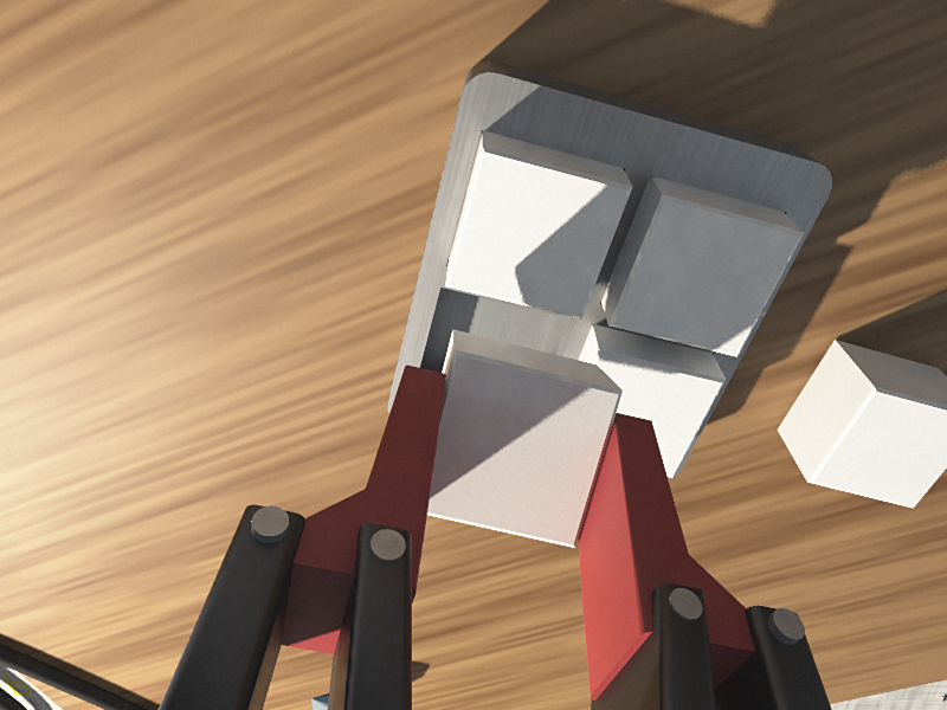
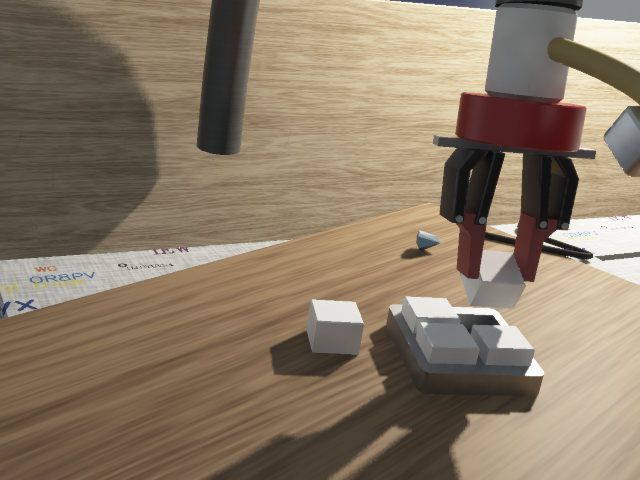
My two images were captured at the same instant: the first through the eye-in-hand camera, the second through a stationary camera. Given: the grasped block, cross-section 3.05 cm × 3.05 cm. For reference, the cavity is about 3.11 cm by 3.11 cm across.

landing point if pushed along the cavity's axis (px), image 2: (477, 327)
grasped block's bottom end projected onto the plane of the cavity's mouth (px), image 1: (503, 349)
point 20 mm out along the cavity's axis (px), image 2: (486, 298)
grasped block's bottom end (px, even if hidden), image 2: (485, 291)
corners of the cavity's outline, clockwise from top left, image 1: (440, 287), (569, 318), (531, 421), (412, 395)
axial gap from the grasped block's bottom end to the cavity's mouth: 27.1 mm

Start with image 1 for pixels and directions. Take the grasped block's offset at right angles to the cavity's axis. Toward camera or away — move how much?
2.3 mm away from the camera.

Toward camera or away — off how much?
2.3 mm toward the camera.
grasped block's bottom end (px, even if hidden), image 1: (506, 416)
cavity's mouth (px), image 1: (488, 358)
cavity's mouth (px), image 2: (479, 324)
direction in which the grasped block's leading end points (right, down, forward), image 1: [-0.04, -0.19, 0.98]

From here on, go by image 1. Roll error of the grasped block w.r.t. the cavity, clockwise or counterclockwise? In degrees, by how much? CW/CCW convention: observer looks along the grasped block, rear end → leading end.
0 deg
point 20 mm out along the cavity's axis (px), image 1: (488, 405)
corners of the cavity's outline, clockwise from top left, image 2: (451, 313), (493, 315), (509, 337), (465, 335)

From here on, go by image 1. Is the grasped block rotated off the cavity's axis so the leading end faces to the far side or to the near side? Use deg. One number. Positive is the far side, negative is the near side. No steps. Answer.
20

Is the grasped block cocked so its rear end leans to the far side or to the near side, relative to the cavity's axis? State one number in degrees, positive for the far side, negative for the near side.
-20
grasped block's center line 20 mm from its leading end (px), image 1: (515, 446)
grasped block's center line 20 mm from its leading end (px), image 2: (496, 270)
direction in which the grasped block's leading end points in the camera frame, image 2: [-0.21, 0.73, 0.65]

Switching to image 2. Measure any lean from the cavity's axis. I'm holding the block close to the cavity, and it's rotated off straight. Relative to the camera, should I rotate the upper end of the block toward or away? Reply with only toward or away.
away

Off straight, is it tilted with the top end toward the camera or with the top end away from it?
Top toward
